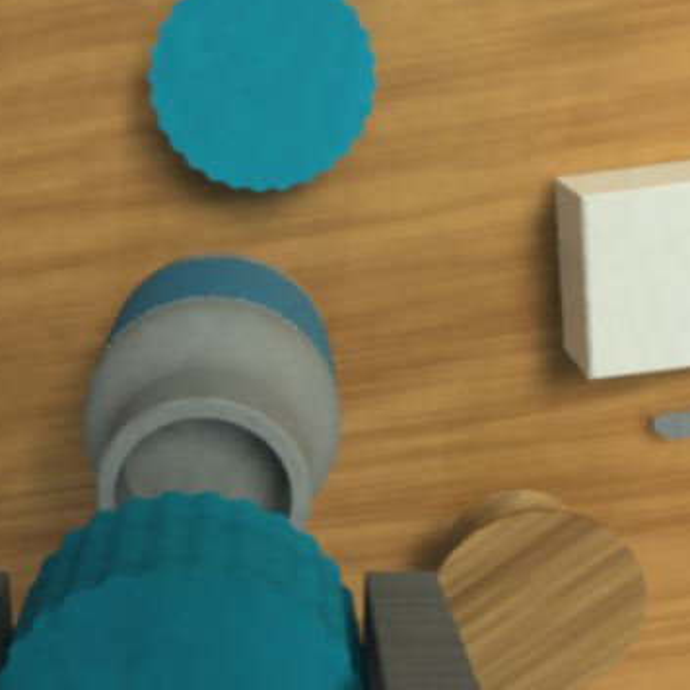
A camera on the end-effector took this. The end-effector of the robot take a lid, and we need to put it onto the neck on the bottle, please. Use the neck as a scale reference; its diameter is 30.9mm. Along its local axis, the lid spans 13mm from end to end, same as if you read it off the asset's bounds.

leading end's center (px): (191, 639)
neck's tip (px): (203, 498)
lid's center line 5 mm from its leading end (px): (187, 672)
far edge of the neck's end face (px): (192, 588)
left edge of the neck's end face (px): (99, 487)
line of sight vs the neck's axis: 32 degrees
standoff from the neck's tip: 29 mm
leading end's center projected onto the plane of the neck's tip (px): (206, 498)
